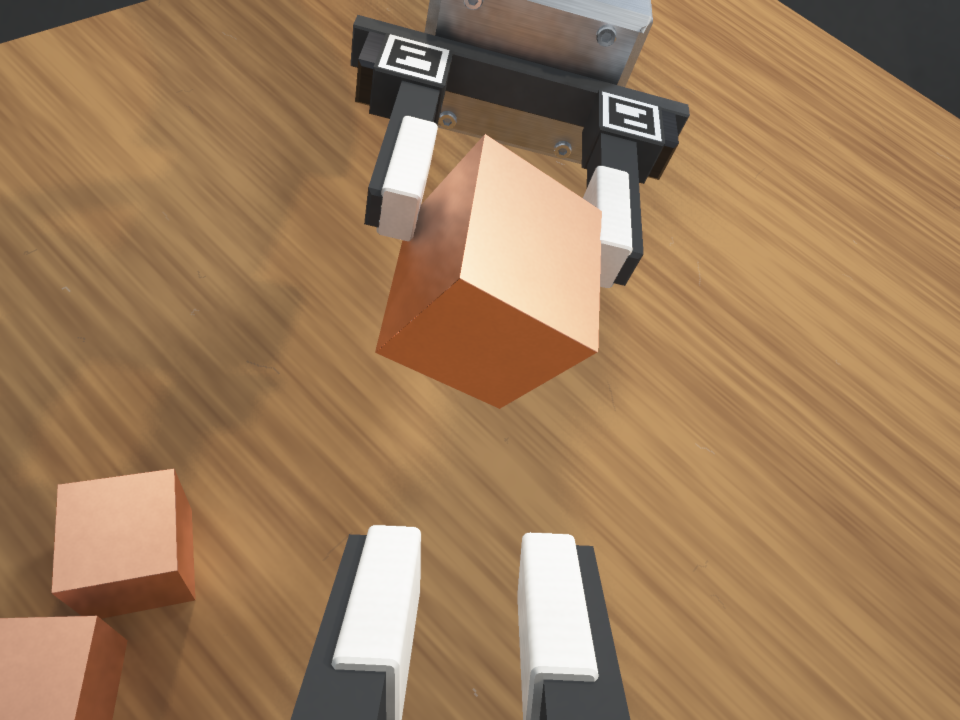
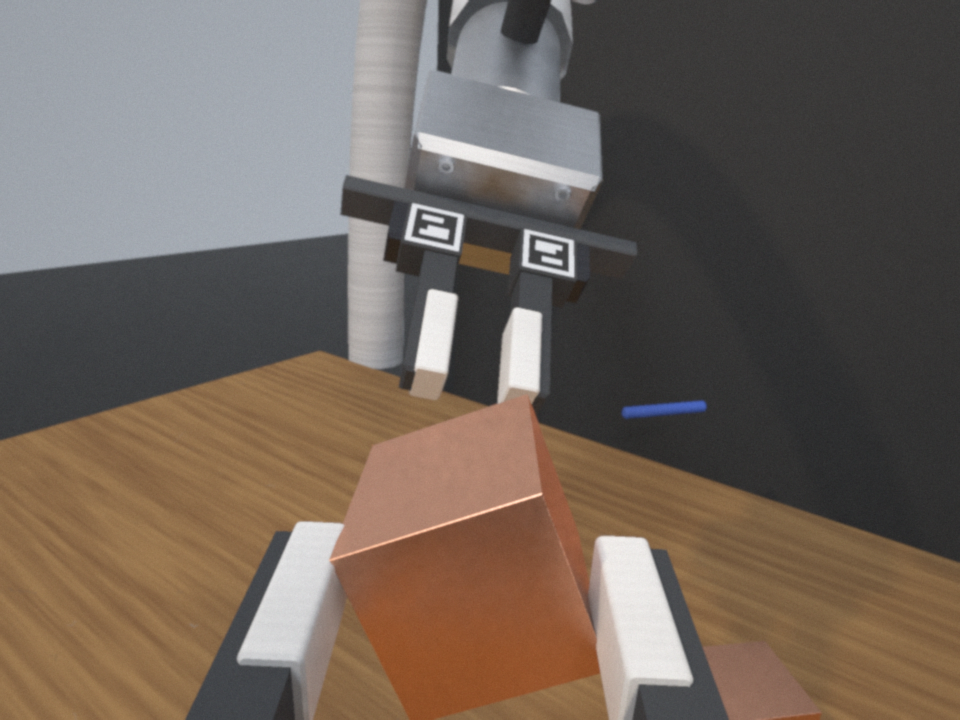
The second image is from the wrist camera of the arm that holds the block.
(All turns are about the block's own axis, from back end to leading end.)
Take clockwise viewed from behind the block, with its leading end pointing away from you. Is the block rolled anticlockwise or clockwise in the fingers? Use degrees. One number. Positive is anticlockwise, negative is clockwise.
23

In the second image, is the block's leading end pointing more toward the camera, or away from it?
away

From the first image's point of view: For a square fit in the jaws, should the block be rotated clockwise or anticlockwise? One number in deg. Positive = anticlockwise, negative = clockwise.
23
